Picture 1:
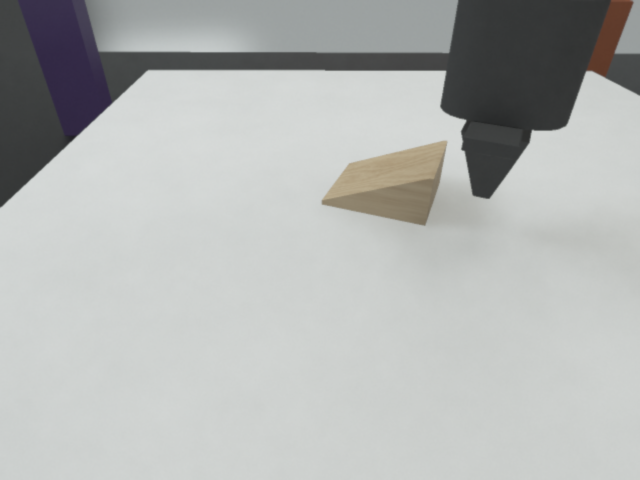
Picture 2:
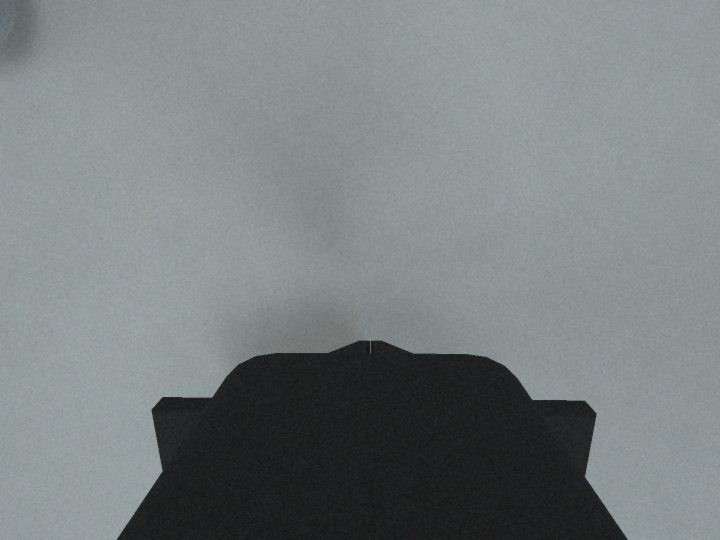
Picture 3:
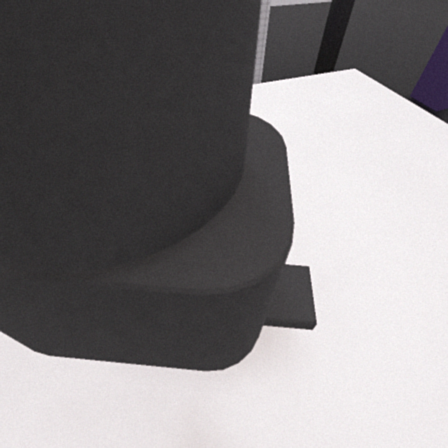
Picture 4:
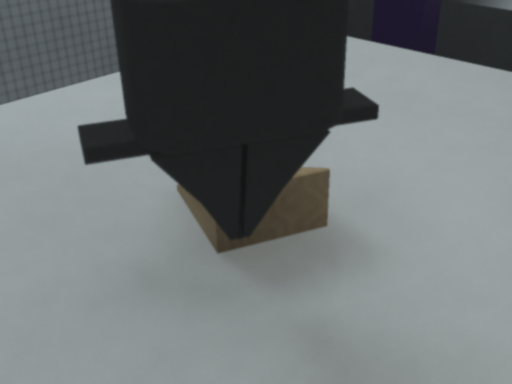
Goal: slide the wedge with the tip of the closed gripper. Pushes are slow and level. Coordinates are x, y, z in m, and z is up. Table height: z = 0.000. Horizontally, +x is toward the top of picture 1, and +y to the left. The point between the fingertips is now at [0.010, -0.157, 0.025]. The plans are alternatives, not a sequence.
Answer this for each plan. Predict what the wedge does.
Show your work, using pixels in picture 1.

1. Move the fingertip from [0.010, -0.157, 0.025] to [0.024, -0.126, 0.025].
Center of mass: [398, 181]
Path: [481, 194] to [416, 181]
Looking along the push, its line passes 0.024 m left of the center of mass.
Pushing on the left turns it clockwise.
Answer: It slides, and turns clockwise by about 15° (seen from above).

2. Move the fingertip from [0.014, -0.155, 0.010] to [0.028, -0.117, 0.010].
Center of mass: [398, 181]
Path: [468, 215] to [395, 201]
Looking along the push, its line passes 0.024 m left of the center of mass.
Pushing on the left turns it clockwise.
Answer: It slides, and turns clockwise by about 25° (seen from above).

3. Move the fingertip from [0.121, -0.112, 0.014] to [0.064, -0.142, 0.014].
Center of mass: [398, 181]
Path: [372, 131] to [427, 167]
Looking along the push, its line passes 0.023 m left of the center of mass.
Pushing on the left turns it clockwise.
Answer: It slides, and turns clockwise by about 25° (seen from above).
